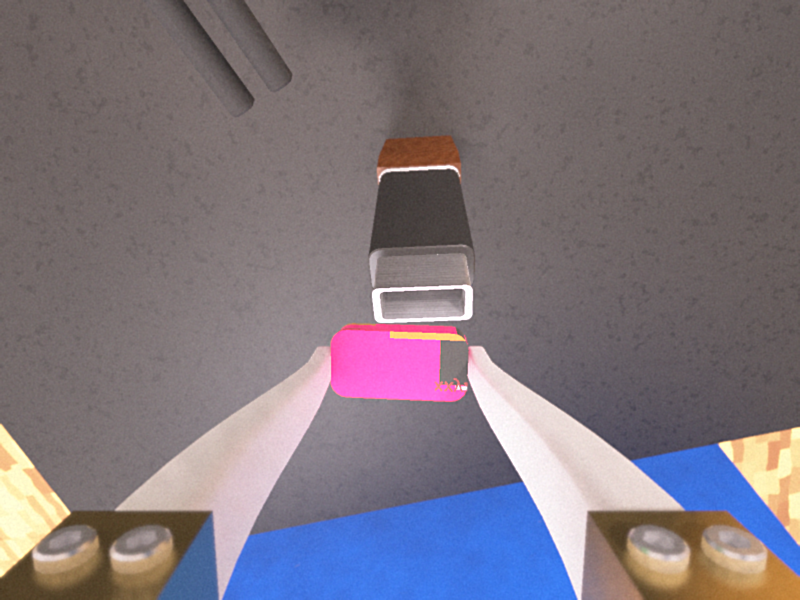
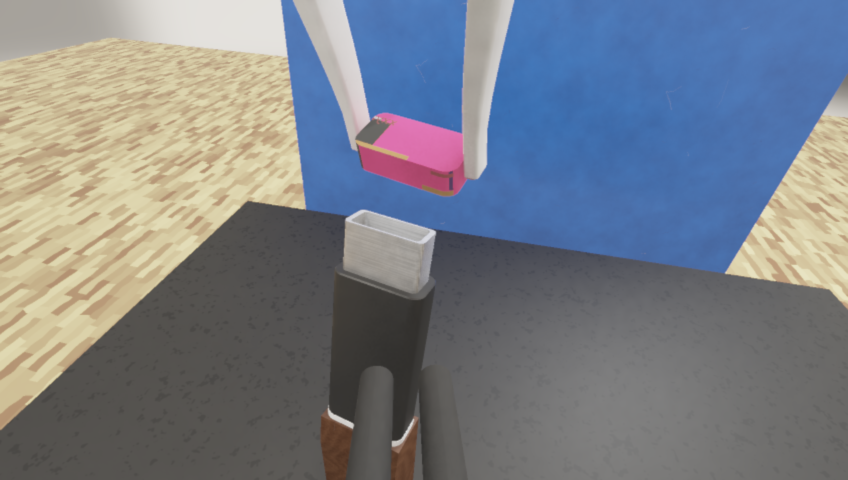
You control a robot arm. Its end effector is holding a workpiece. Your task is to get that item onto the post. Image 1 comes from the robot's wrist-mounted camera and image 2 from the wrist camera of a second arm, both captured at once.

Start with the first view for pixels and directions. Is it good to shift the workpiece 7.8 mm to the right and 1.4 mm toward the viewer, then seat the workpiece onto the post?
Not yet. Swing the workpiece's tail end 2° to the right and 28° away from the viewer, pivoting on its leading end. Roll it 4° anticlockwise, as seen from its tail end. Then make that move, and push it straight on.
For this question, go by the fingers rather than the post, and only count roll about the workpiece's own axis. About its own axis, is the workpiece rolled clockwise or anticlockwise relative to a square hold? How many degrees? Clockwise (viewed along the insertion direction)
1° clockwise
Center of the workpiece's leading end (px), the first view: (401, 355)
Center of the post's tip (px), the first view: (422, 304)
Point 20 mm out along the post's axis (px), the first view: (423, 337)
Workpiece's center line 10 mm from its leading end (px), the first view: (399, 363)
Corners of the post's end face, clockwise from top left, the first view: (372, 289), (472, 285), (471, 318), (376, 322)
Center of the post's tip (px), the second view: (390, 225)
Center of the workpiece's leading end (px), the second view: (415, 166)
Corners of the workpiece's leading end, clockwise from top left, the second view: (383, 136), (476, 164), (453, 200), (355, 167)
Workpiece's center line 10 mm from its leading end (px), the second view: (414, 146)
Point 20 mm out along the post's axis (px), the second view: (395, 182)
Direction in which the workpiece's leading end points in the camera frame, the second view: [0.05, 0.62, 0.78]
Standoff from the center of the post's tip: 28.4 mm
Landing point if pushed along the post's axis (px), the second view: (407, 229)
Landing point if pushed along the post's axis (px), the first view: (402, 307)
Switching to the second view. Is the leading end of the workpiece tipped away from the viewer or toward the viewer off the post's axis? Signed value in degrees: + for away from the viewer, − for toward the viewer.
26
